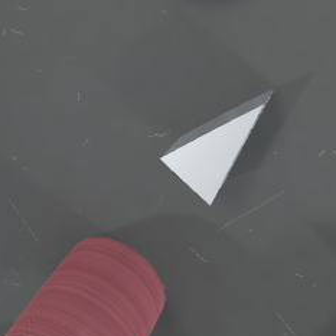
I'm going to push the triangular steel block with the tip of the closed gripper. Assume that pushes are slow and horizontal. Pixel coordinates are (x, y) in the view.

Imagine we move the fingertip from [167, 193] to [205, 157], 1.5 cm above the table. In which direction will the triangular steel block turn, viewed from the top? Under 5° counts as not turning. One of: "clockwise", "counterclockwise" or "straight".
straight
